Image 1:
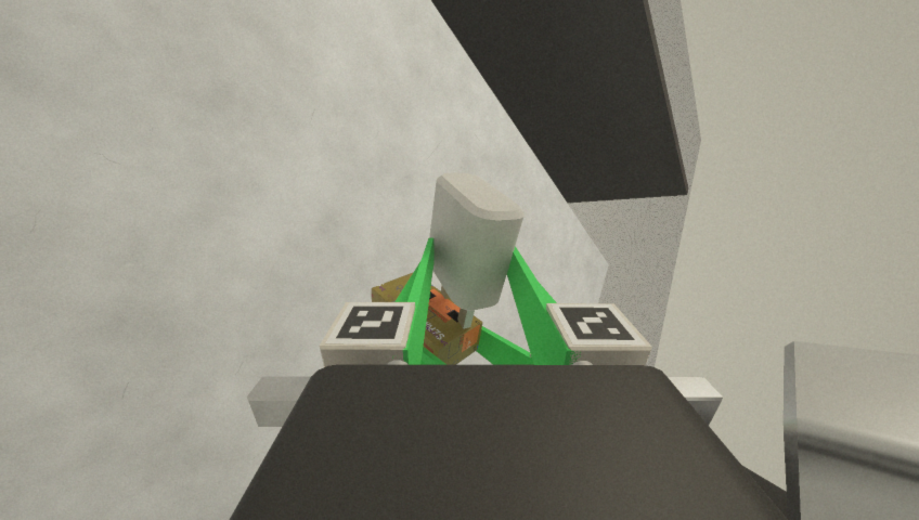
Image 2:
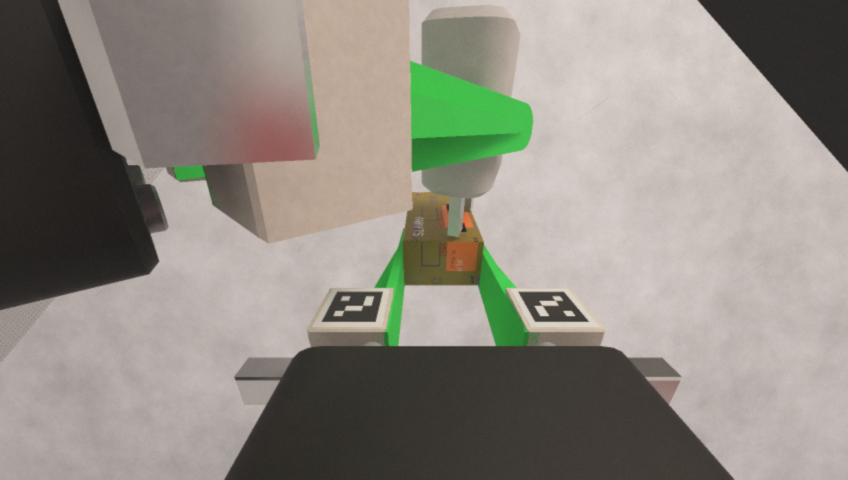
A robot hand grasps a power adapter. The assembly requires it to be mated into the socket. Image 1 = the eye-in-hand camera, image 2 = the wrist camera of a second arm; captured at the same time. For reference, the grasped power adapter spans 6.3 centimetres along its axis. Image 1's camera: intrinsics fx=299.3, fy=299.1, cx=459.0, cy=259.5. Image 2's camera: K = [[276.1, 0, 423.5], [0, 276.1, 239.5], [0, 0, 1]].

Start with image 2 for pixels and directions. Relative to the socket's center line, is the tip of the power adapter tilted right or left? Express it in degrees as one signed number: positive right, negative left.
-1
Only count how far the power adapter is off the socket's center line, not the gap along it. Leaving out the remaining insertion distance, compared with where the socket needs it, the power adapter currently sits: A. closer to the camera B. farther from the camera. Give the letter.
A
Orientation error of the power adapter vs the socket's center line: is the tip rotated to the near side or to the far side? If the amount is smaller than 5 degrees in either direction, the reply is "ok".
ok
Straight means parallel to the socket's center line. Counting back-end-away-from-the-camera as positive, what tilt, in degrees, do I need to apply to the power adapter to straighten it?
3 degrees
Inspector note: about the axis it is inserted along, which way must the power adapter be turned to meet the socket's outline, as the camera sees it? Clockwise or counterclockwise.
counterclockwise
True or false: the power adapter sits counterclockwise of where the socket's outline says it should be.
False.
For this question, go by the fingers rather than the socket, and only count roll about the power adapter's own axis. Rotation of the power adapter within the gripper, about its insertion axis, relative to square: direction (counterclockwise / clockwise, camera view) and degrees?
counterclockwise, 24°
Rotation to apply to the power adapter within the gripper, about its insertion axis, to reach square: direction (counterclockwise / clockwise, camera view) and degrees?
clockwise, 24°
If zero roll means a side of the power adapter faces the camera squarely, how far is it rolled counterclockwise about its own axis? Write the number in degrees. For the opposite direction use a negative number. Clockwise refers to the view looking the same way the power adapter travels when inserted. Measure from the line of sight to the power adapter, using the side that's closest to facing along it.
-10
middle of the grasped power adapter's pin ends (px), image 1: (454, 309)
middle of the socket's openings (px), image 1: (441, 304)
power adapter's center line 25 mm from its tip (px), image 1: (462, 268)
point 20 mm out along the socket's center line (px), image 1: (444, 272)
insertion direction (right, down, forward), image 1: [-0.11, 0.86, 0.49]
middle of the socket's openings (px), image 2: (455, 216)
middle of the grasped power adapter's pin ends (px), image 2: (461, 220)
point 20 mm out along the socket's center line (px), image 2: (458, 169)
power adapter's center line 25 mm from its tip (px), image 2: (466, 157)
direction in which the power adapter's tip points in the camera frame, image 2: [-0.01, 0.86, 0.52]
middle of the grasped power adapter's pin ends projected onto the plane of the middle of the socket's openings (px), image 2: (461, 224)
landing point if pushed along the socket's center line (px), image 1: (454, 311)
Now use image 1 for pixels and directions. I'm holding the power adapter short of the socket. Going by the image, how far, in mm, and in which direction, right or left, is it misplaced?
7 mm, right
